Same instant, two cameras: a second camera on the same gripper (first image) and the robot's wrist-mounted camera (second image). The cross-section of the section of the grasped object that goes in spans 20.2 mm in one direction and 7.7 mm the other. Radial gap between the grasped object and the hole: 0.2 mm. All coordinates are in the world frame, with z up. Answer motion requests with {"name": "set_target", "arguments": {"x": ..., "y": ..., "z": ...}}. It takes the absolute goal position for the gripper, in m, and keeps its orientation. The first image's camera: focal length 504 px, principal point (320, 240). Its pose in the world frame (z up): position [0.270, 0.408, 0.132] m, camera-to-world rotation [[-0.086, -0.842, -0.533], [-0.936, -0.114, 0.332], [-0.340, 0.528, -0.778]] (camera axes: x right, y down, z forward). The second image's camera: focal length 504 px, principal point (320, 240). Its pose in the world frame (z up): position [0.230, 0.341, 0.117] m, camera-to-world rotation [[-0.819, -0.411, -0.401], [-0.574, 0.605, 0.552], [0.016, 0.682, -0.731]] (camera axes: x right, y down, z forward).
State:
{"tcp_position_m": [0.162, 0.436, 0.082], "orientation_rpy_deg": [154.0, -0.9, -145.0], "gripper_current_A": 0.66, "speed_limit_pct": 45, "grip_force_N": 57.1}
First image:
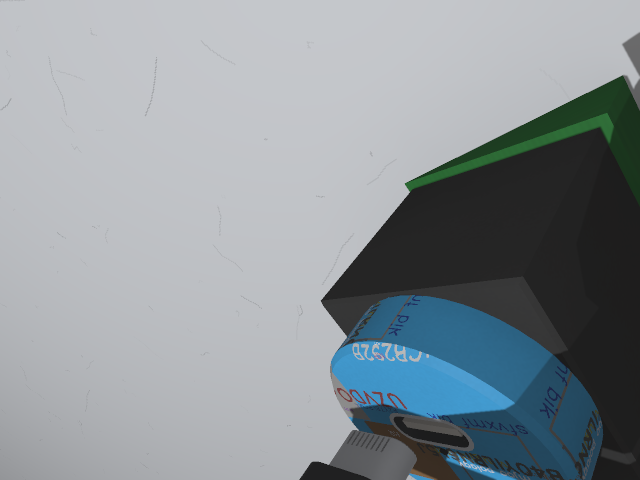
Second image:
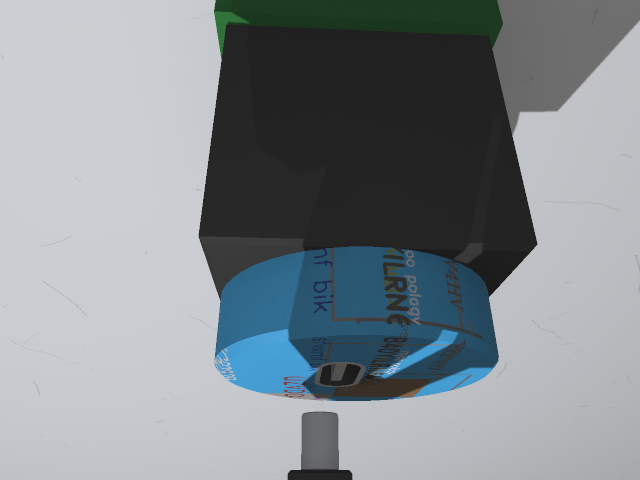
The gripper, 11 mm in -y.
{"name": "set_target", "arguments": {"x": 0.162, "y": 0.425, "z": 0.082}}

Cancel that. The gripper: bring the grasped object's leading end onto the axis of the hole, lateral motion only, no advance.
{"name": "set_target", "arguments": {"x": 0.162, "y": 0.429, "z": 0.084}}
